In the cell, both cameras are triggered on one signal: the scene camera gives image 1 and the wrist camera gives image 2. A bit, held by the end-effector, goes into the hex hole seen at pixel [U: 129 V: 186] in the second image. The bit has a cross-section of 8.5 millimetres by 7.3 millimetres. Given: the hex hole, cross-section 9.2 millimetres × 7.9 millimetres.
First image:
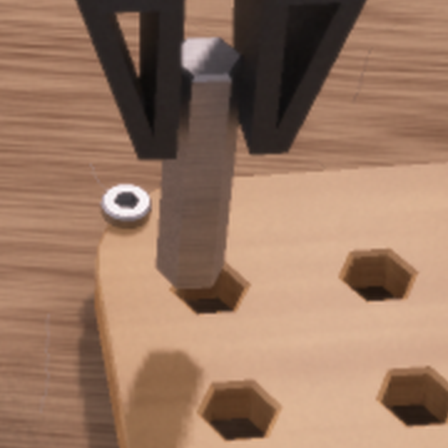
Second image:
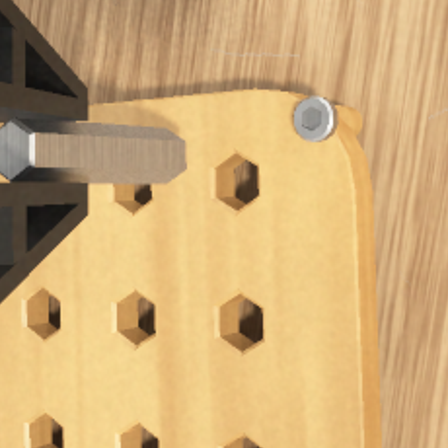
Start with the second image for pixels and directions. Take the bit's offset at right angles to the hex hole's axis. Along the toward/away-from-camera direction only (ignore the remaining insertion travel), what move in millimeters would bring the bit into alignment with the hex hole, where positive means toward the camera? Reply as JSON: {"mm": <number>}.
{"mm": -14.5}
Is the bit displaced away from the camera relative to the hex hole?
No
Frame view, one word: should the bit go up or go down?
down
